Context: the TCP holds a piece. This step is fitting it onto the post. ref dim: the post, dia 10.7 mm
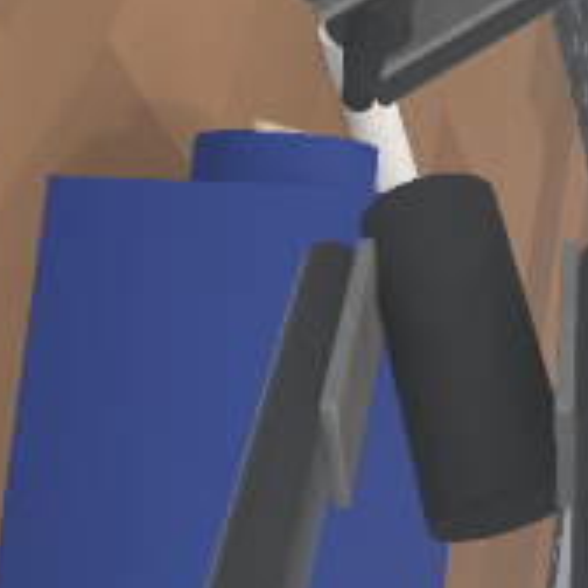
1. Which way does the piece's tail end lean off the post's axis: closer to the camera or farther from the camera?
farther
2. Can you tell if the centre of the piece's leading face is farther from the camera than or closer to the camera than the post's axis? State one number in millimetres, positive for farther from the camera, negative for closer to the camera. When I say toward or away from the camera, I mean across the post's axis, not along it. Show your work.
Leading end at [427, 208], post at [357, 101]
Gap along the axis ≈ 6.0 mm
Pushed straight on, it lands at [432, 162]
Its miss has a component of 51.5 px farther from the camera
Scale that way ≈ 5.9 px/mm
Offset = 51.5 / 5.9 = 8.7 mm
Answer: 8.7
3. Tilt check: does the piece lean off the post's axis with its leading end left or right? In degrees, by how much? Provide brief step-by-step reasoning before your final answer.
Leading end at [427, 208]
30 mm back along its center line: [499, 488]
If it were straight, that would be at [398, 484]
The difference has a component of 103.2 px right
At about 10.95 px/mm, that's 103.2 / 10.95 = 9.4 mm
Its tail end leans asin(9.4 / 30) = 18° that way, so its leading end points left
Answer: left, 18°
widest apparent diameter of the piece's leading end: 140 px
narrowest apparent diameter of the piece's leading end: 64 px
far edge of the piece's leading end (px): [419, 241]
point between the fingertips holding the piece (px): [471, 286]
